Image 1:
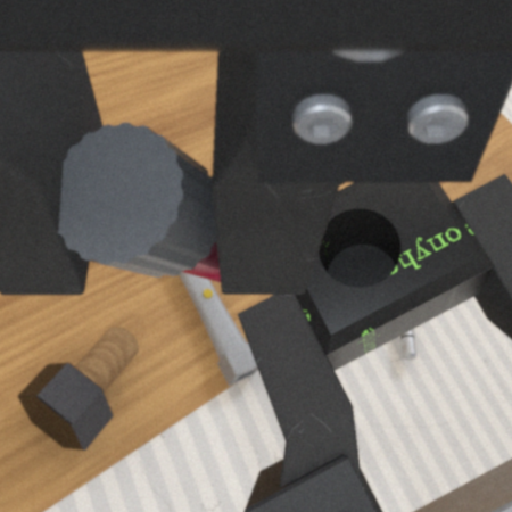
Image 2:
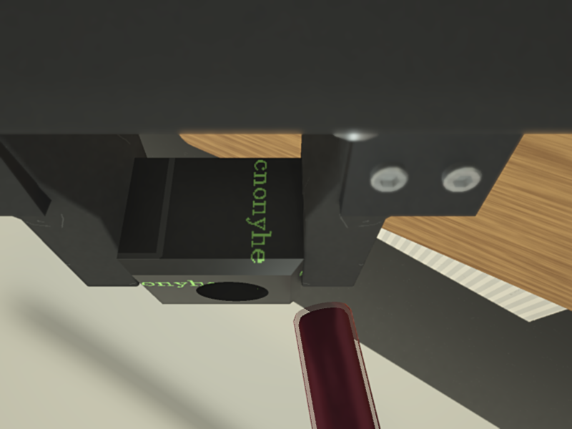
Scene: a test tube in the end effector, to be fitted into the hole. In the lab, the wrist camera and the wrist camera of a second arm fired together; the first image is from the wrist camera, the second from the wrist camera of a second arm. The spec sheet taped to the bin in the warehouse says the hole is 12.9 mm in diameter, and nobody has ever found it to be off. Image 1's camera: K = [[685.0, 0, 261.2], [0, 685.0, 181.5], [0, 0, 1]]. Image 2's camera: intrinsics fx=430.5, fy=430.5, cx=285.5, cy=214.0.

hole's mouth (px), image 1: [359, 247]
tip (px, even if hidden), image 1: [244, 251]
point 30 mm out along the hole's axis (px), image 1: [351, 171]
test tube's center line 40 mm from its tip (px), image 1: [133, 200]
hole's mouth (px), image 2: [232, 292]
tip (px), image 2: [321, 311]
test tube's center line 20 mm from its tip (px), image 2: [345, 425]
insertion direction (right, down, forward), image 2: [0.00, -0.90, 0.43]
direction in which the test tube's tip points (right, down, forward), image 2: [-0.16, -0.85, 0.51]
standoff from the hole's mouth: 1.8 mm
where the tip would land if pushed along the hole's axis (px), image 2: [321, 302]
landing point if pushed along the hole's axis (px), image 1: [246, 255]

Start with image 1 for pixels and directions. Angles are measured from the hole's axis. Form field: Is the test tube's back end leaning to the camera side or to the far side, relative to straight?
The back end leans 6° to the camera side.

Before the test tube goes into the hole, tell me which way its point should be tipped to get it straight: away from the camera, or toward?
Toward

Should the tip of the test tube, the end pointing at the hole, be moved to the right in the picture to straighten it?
No

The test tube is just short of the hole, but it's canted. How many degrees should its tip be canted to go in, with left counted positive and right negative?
+8°
